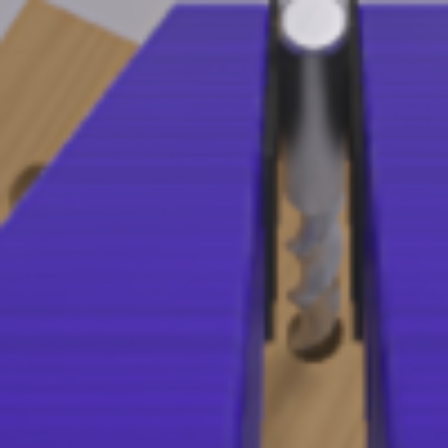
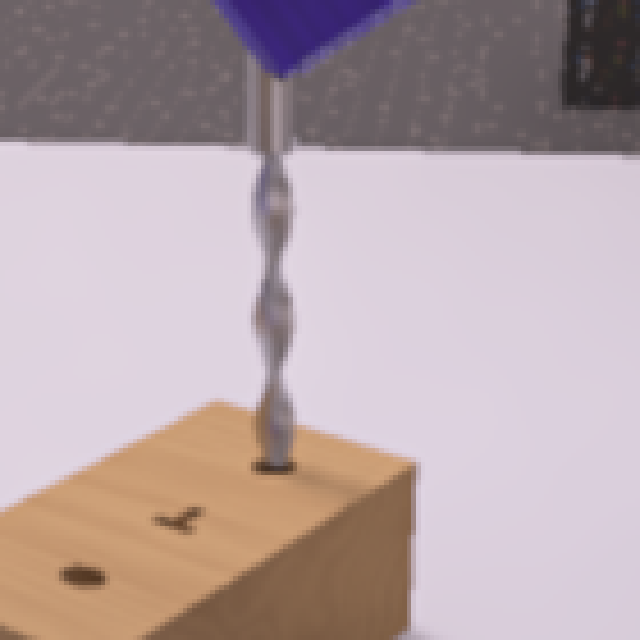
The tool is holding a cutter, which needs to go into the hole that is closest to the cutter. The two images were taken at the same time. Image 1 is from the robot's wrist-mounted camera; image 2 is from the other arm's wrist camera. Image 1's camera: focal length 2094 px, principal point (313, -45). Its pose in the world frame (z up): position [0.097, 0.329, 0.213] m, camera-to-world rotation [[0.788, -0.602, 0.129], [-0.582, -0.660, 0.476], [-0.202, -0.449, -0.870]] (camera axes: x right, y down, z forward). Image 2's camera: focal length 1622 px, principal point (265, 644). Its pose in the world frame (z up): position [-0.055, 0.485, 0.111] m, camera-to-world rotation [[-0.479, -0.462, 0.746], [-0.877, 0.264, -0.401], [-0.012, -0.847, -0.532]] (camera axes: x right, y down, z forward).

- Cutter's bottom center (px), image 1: (313, 333)
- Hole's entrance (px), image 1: (314, 334)
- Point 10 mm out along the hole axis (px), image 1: (292, 301)
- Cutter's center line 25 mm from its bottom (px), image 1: (313, 236)
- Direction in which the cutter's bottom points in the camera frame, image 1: [0.00, 0.48, 0.87]
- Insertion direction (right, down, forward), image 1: [0.20, 0.45, 0.87]
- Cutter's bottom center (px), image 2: (275, 461)
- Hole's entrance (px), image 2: (274, 466)
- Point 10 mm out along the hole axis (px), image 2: (273, 389)
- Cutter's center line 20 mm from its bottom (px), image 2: (273, 294)
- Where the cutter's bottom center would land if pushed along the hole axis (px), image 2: (275, 466)
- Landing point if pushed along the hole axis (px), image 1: (314, 335)
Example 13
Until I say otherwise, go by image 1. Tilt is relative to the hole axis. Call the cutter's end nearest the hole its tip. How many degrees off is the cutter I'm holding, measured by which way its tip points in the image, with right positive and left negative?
-12°
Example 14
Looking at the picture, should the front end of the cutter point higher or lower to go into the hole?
higher
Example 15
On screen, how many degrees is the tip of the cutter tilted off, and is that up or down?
2°, down
